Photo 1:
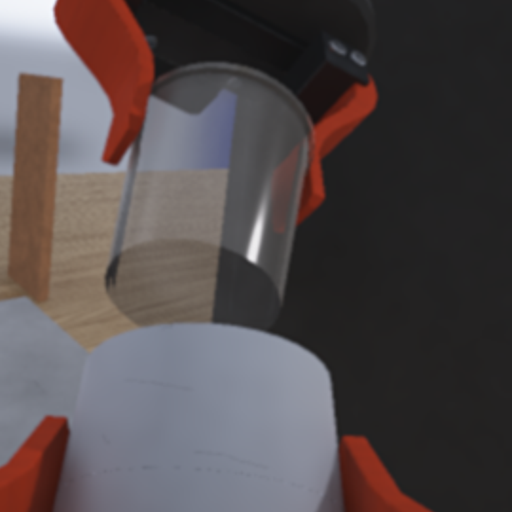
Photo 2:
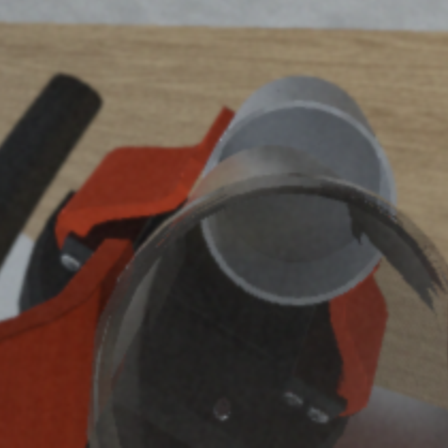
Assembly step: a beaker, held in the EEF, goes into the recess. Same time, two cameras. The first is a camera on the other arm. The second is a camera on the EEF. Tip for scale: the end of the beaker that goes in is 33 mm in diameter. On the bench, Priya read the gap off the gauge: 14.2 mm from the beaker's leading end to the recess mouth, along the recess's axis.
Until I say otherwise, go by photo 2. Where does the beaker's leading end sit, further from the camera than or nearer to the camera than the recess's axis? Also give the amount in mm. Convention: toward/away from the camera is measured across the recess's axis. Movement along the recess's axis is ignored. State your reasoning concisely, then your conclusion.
Photo 2: leading end at [269, 234], recess at [298, 201]
Photo 1: leading end at [191, 297], recess at [206, 383]
Let g be the gap along the axis, d the offset away from photo 2's camera, and s the offset to the right in photo 2
s ≈ -5.0 mm
In photo 2 it looks 6.0 mm out along the axis: 0.3 g + 0.95 d + 0.06 s = 6.0
In photo 1 it looks 14.7 mm out along the axis: 0.92 g + 0.35 d - 0.16 s = 14.7
Solving: g = 14.3 mm, d = 2.1 mm
Answer: Further, 2.1 mm
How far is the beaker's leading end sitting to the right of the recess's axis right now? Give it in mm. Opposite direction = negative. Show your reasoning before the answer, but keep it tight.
Leading end at [269, 234], recess at [298, 201]
Gap along the axis ≈ 14.2 mm
Pushed straight in, it lands at [273, 209]
Its miss has a component of 23.7 px to the left
Scale that way ≈ 4.72 px/mm
Offset = 23.7 / 4.72 = 5.0 mm
Answer: -5.0
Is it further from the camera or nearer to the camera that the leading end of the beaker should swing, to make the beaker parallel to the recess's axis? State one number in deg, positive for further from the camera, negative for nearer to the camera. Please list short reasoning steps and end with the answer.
If it were straight, the beaker would be seen about 20° from end-on
It's seen about 20° from end-on
Its back end leans 20 - 20 = 0°
Answer: 0
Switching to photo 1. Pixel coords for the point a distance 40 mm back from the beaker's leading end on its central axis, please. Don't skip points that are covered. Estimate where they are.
[218, 157]
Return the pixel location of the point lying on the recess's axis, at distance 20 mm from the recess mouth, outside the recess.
[211, 283]
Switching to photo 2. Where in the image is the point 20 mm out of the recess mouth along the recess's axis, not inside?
[296, 237]
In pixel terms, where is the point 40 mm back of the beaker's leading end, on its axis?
[284, 353]
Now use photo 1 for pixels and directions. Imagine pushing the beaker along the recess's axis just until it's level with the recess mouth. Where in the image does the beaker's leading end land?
[185, 372]
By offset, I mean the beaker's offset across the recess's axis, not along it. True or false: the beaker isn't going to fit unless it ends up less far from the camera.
False
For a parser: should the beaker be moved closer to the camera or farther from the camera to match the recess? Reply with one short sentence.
It should be moved farther from the camera.
